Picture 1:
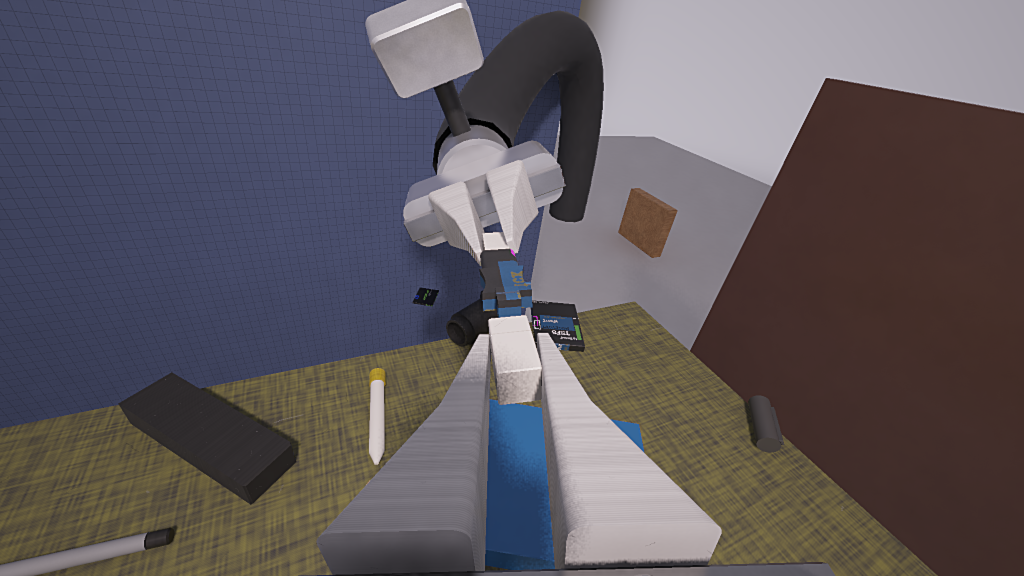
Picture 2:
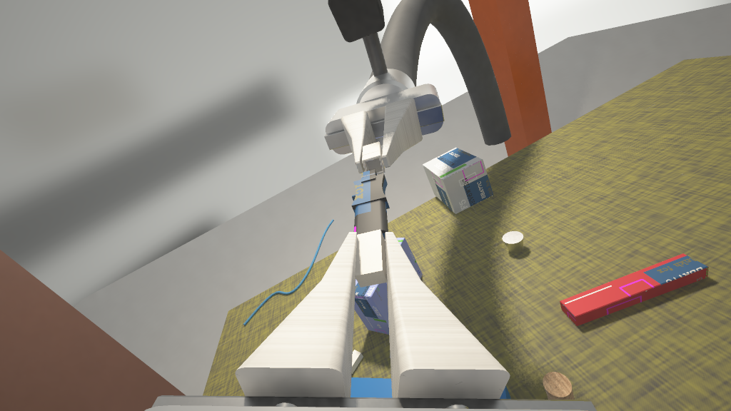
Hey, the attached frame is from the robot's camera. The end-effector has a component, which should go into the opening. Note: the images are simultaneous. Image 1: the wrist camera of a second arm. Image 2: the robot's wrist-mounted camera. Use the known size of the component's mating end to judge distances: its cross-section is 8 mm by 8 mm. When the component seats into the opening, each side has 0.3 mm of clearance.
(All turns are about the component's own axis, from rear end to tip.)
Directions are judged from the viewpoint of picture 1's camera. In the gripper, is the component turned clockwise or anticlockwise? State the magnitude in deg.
17° clockwise
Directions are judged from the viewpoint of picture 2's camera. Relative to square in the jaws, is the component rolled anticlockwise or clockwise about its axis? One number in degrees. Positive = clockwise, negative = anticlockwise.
-17
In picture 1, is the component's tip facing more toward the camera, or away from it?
toward
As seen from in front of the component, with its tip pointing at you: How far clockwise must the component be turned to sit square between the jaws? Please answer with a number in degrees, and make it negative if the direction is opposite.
-17
